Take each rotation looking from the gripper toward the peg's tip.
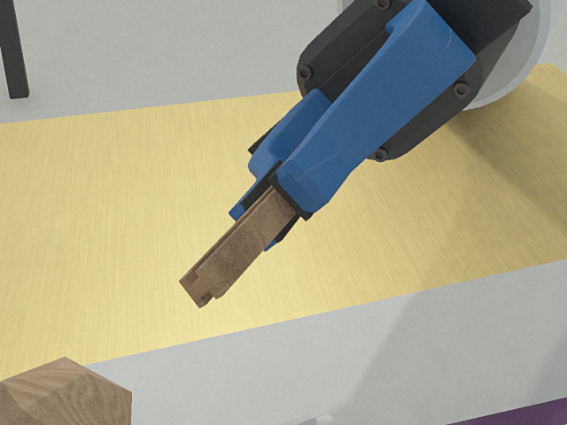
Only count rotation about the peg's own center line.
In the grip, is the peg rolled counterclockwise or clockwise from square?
counterclockwise
